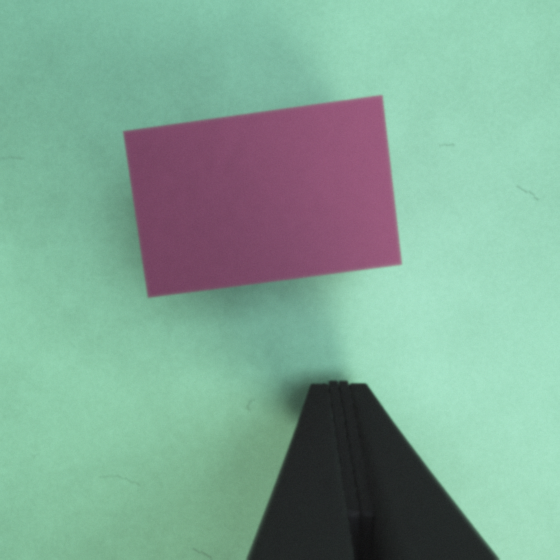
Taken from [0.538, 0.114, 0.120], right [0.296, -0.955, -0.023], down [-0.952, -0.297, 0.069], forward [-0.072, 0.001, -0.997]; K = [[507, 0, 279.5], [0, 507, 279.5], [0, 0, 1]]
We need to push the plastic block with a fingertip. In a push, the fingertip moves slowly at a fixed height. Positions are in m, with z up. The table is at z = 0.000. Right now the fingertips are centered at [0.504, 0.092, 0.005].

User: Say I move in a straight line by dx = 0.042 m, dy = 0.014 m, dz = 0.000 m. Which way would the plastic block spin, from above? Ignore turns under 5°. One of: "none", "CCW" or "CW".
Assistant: CCW

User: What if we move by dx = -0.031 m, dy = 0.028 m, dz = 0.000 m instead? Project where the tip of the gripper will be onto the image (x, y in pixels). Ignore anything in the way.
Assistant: [182, 499]
